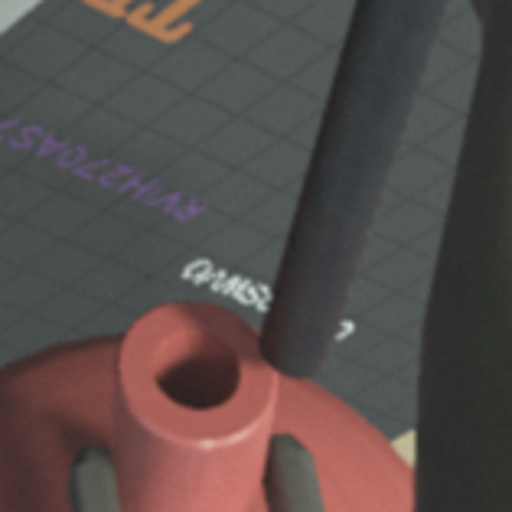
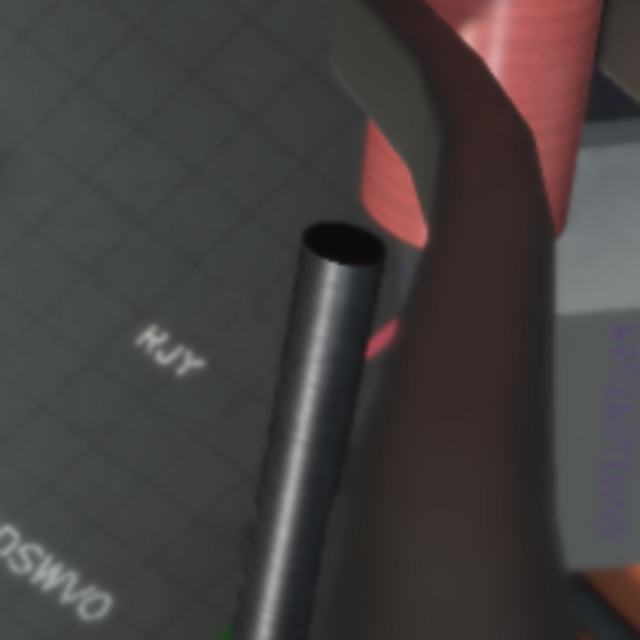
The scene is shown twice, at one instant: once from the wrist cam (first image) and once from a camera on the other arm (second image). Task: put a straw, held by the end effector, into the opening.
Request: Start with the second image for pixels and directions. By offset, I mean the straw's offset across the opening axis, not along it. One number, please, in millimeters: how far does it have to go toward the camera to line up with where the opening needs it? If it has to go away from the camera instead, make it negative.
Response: -3 mm
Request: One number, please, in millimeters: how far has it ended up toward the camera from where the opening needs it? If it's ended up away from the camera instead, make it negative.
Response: +3 mm
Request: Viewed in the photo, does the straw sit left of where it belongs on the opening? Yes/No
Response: Yes
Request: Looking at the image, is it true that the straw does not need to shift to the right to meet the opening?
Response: No
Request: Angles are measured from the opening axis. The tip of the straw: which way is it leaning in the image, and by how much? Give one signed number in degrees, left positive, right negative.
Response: -3.8°
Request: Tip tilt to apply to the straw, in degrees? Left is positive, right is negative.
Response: +3.8°
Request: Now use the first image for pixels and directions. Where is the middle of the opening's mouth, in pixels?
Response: [196, 369]
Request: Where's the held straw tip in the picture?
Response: [293, 347]
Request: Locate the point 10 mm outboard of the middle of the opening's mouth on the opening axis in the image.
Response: [204, 303]
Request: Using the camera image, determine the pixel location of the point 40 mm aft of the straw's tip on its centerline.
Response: [393, 29]
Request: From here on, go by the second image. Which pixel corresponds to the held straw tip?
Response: [344, 243]
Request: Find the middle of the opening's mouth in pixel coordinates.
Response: [461, 208]
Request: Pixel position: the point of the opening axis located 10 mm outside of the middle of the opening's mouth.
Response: [445, 334]
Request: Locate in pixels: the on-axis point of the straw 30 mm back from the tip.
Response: [278, 591]
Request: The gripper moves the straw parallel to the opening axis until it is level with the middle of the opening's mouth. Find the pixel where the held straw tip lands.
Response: [348, 211]
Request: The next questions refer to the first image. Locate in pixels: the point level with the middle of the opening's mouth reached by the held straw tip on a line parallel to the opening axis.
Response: [290, 363]
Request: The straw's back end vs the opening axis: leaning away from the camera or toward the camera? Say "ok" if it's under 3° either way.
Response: ok
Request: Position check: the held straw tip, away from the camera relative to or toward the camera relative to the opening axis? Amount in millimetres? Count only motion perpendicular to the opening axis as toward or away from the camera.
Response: Away, 2 mm
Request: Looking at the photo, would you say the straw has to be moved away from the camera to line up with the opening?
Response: No
